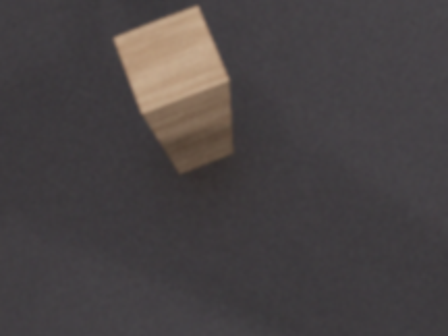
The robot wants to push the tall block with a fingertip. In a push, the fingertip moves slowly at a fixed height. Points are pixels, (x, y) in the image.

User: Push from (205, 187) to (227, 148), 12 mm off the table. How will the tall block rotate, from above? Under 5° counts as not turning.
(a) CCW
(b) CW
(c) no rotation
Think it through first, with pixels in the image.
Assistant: In the image, it goes mostly up.
The center of mass is at (186, 107). Projected to the push's height, it's at (194, 132).
The push's line passes right of the center of mass.
Pushing up, right of the center of mass, turns it counterclockwise.
Answer: a
